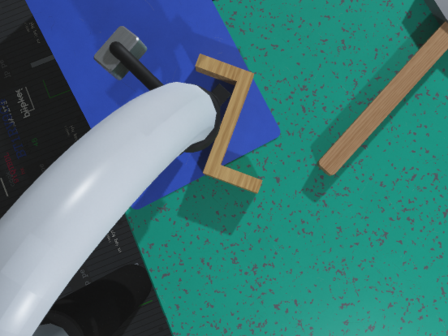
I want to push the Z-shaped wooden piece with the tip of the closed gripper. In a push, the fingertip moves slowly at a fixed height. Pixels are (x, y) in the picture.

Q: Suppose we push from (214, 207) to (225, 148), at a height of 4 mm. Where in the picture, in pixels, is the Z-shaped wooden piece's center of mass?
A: (228, 124)

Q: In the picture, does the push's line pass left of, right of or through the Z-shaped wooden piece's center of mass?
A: Through it

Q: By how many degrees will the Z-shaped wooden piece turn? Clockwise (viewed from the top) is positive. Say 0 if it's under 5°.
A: 0
